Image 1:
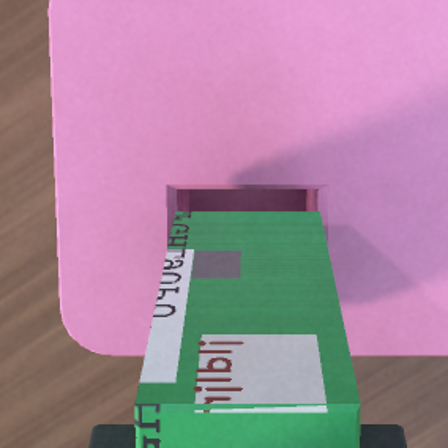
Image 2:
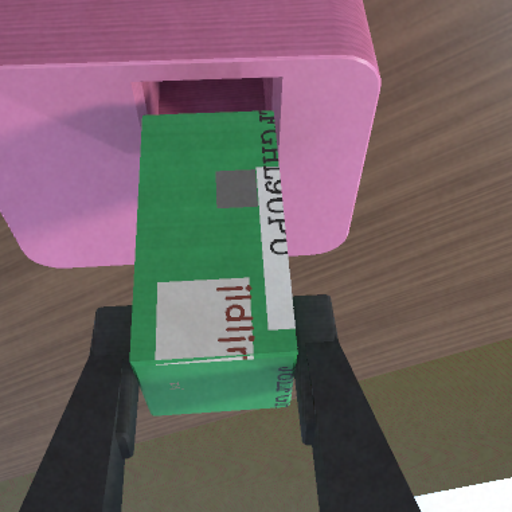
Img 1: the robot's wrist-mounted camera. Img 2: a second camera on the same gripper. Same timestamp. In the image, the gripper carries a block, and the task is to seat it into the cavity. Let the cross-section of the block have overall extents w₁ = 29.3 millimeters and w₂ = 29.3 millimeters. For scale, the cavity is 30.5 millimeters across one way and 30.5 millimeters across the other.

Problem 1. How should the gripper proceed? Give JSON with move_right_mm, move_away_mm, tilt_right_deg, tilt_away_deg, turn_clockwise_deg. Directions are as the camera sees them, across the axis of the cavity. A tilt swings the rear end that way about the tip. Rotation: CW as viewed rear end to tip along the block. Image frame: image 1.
{"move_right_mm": -0.1, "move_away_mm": 0.1, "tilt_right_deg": 0, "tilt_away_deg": 0, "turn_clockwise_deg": 0}
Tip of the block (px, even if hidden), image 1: [247, 276]
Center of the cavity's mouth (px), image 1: [247, 260]
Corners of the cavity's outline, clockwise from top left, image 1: [175, 193], [319, 193], [317, 325], [177, 325]
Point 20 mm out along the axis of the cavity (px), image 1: [247, 312]
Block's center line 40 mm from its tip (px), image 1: [247, 410]
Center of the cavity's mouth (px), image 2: [211, 129]
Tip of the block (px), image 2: [211, 152]
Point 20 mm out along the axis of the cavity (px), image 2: [213, 194]
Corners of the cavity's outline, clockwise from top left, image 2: [140, 87], [273, 83], [270, 164], [156, 169]
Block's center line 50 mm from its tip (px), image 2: [216, 345]
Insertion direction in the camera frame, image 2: [-0.08, -0.82, 0.57]
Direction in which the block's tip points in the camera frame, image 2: [-0.08, -0.82, 0.57]
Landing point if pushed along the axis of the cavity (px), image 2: [211, 129]
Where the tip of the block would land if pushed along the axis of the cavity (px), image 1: [247, 259]
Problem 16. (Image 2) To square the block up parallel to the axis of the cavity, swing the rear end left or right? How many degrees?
0°
